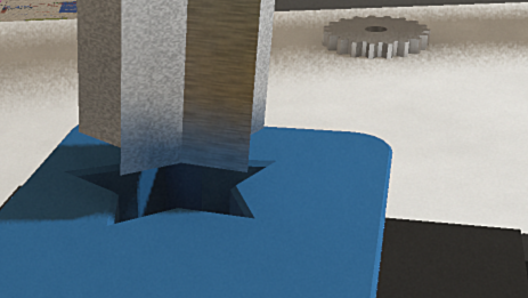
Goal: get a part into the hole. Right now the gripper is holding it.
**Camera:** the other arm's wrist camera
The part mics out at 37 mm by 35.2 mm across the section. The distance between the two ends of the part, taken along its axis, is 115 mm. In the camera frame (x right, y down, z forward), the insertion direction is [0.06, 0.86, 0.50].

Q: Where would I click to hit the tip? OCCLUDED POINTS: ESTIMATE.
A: [174, 141]
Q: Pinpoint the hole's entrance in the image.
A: [172, 180]
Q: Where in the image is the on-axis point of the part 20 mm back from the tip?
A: [178, 38]
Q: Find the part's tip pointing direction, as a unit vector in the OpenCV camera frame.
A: [0.02, 0.87, 0.50]
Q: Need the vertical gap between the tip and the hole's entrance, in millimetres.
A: 8.2 mm
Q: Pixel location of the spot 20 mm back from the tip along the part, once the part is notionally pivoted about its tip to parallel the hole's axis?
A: [173, 38]
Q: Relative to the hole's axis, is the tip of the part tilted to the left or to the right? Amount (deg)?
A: left, 2.4 deg
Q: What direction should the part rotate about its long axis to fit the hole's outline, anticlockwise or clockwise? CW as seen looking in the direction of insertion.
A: clockwise
